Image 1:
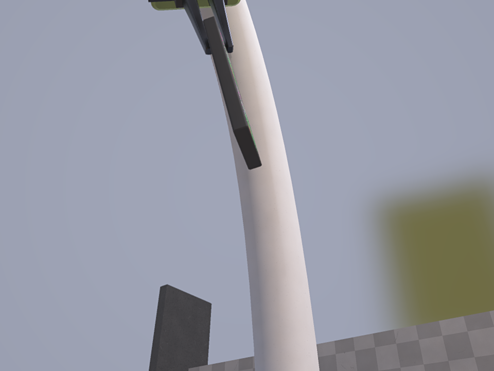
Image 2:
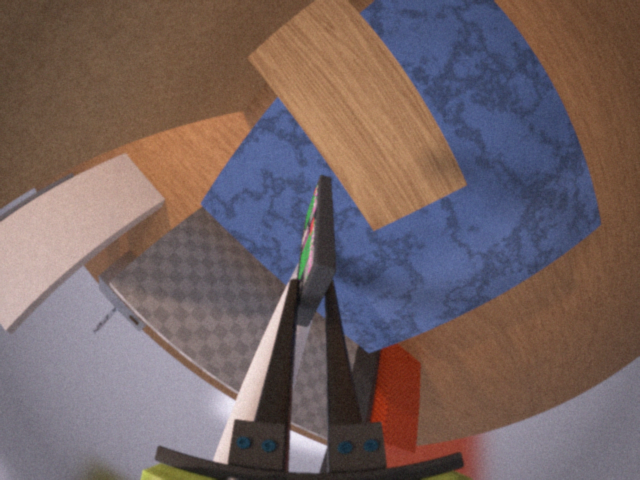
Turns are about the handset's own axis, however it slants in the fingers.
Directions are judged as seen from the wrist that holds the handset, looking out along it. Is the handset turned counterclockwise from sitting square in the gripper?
No
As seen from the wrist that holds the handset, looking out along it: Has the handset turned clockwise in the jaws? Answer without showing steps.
Yes
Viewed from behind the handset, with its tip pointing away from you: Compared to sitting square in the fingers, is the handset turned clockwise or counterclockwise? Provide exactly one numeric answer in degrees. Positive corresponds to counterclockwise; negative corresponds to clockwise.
-19
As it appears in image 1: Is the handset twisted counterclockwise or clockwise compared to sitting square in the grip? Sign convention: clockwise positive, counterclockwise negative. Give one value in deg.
-19
